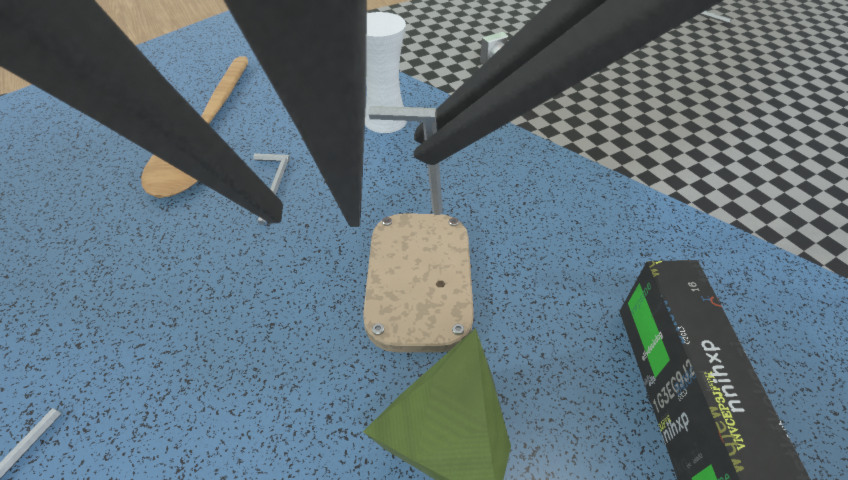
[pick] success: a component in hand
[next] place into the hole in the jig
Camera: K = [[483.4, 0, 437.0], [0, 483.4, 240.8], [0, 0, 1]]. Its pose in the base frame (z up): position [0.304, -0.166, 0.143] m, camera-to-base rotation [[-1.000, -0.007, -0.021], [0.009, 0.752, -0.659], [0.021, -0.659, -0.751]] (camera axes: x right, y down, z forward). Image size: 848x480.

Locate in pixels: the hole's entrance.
(440, 284)
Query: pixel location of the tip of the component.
(437, 211)
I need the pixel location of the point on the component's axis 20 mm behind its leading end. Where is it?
(433, 169)
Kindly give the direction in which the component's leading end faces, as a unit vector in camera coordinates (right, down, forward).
[0.05, 0.51, 0.86]
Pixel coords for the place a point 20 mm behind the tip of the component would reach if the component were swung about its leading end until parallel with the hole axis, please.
(439, 160)
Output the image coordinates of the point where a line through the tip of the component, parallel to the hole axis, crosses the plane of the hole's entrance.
(435, 276)
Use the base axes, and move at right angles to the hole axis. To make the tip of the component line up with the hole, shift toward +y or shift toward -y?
+y
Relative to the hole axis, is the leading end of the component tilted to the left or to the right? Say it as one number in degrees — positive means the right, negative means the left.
+4
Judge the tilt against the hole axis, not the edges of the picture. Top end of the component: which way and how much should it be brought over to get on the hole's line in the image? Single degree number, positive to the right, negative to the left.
4°
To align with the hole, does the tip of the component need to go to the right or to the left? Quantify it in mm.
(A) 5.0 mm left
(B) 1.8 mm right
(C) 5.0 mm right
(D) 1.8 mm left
B
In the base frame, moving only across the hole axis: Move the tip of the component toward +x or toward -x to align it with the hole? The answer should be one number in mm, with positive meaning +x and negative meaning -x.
-1.7
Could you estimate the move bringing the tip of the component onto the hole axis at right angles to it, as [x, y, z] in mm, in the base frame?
[-1.7, 3.5, 0.0]
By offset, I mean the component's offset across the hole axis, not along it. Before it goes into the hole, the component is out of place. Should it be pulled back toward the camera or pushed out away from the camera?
Pulled back
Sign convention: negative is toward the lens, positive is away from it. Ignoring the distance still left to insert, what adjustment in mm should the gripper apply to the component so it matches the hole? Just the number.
-3.5
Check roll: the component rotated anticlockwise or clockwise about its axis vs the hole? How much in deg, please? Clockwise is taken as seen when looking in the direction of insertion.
Hard to tell from this view: probably between 33° clockwise and 1° clockwise. I'd look again from closer, or from another side.
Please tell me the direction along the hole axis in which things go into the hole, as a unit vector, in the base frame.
[0.00, 0.00, -1.00]
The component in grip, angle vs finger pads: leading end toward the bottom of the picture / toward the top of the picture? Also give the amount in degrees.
4° down
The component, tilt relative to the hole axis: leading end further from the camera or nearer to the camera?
further
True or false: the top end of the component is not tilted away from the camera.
True
